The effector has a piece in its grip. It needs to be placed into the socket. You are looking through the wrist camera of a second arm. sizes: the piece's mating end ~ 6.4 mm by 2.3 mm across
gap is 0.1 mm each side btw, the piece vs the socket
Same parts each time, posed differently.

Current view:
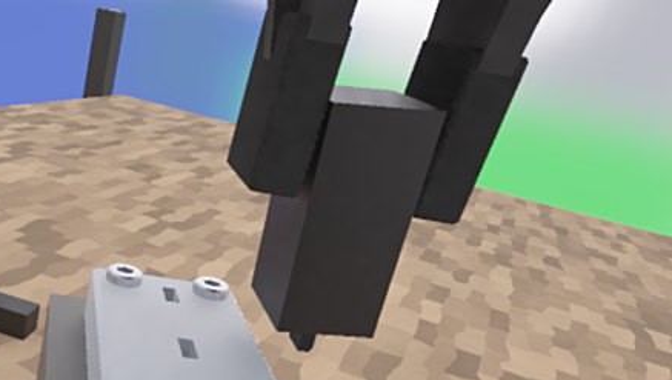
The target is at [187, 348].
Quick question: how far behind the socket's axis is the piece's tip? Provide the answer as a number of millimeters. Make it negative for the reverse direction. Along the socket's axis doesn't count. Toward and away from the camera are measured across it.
+12.6
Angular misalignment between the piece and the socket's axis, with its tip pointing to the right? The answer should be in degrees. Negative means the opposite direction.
+4.2
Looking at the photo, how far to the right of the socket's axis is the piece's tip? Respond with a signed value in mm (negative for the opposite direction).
+16.6
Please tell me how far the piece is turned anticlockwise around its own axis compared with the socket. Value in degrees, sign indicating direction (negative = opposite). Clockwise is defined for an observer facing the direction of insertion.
0.0
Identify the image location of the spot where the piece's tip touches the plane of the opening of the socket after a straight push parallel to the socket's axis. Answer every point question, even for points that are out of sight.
[297, 347]
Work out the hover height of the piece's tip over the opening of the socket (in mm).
0.6

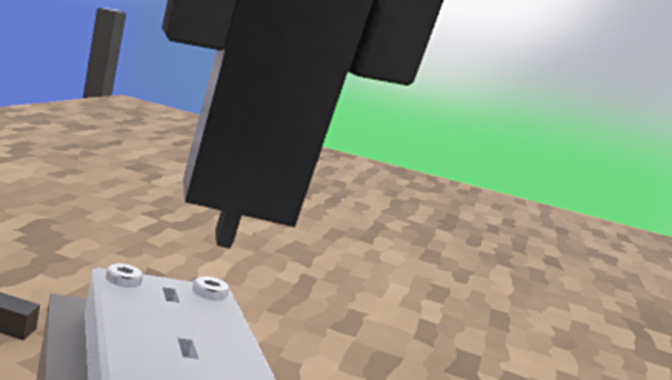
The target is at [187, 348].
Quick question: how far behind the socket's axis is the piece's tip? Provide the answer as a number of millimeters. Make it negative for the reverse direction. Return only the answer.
+1.5
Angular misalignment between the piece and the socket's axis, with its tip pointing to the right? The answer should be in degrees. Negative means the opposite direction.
-1.2
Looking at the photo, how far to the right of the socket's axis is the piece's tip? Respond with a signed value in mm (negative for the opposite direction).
+0.8
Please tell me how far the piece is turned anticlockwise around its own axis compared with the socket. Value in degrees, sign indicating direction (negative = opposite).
-8.3
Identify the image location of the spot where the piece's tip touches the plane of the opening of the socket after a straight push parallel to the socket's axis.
[193, 345]
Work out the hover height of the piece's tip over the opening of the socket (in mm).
17.3

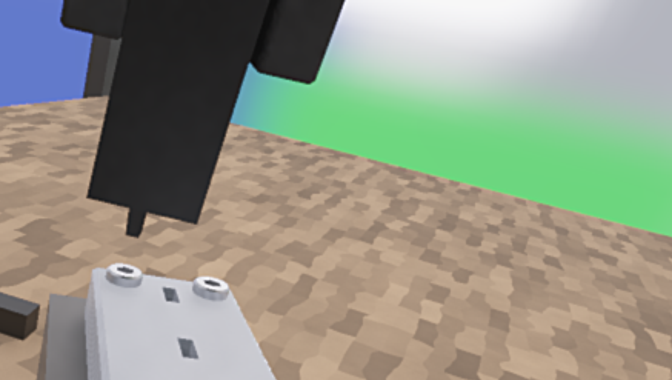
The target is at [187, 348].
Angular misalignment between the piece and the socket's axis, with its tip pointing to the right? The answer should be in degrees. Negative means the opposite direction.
-3.4
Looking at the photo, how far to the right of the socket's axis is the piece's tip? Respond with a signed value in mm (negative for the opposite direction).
-12.3
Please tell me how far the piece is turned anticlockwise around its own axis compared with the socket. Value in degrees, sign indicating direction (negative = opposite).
-5.9
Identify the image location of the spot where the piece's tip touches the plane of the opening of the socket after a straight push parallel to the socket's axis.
[111, 333]
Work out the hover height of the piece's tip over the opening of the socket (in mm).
17.0

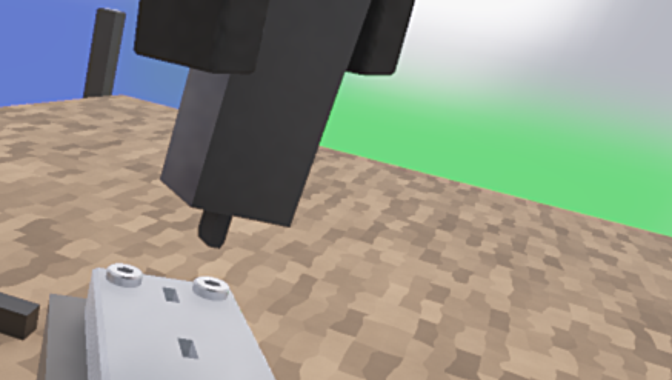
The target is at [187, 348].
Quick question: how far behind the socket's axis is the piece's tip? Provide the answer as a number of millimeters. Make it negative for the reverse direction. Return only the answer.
+4.8
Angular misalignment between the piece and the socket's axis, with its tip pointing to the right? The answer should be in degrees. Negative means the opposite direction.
-2.3
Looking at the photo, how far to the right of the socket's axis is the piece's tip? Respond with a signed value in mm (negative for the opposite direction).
-1.1
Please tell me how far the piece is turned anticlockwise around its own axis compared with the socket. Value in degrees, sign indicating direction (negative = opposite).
+6.7
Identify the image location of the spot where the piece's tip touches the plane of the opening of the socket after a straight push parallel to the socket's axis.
[184, 334]
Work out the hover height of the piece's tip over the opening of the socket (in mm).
15.8

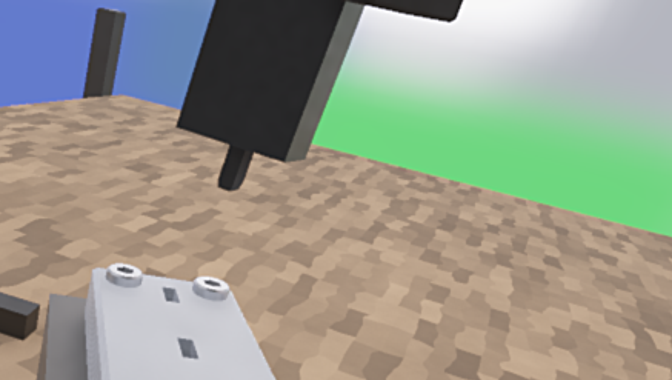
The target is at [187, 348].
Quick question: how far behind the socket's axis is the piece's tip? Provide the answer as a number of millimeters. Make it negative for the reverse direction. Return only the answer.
+1.7
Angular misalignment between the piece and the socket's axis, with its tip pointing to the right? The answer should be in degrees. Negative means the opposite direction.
-4.6
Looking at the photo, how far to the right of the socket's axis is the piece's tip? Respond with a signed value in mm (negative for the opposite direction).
-0.4
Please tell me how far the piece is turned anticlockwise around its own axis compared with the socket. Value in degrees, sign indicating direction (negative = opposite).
-27.5
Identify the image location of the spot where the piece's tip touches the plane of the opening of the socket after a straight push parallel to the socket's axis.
[186, 343]
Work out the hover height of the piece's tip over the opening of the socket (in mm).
25.0

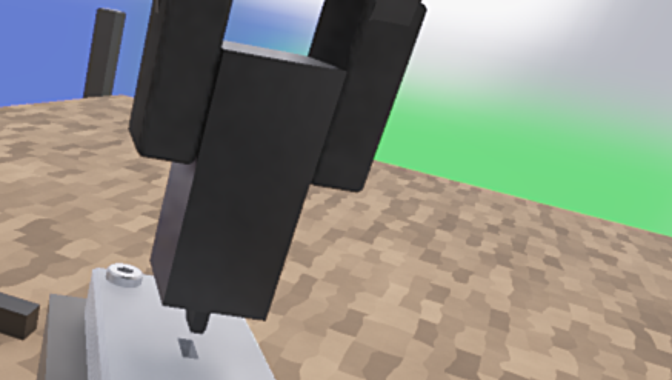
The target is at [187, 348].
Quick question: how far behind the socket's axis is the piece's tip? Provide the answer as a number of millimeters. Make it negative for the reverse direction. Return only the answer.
0.0
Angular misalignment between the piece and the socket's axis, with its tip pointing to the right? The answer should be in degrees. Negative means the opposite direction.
0.0
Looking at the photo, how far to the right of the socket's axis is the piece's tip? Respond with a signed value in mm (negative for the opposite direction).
0.0
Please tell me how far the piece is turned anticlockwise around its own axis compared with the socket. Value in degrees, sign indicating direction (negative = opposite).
0.0
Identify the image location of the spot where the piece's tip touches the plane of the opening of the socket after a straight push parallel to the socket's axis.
[187, 348]
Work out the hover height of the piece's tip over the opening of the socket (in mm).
3.9
